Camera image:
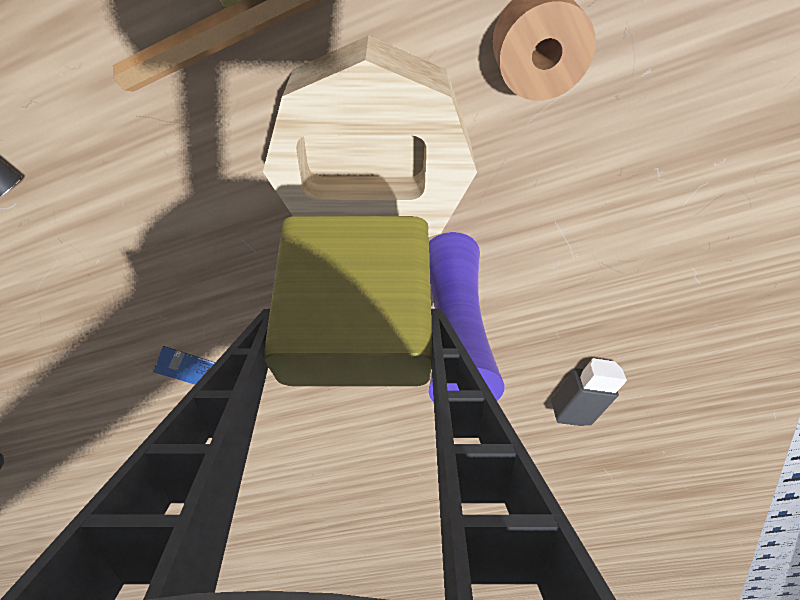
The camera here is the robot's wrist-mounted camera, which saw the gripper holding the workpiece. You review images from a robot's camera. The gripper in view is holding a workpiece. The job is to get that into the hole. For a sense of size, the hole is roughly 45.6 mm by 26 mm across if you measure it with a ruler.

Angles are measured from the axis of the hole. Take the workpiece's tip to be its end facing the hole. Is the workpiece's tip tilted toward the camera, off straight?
Yes.
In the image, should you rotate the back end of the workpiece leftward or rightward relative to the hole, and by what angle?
Leftward, 2°
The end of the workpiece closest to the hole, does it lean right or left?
It leans left.
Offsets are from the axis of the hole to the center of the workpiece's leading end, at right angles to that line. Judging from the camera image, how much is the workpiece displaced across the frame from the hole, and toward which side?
1 mm toward the right
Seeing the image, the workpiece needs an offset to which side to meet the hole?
The left
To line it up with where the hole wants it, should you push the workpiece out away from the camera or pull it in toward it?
Pull in
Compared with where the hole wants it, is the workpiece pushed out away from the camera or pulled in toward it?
Pushed out
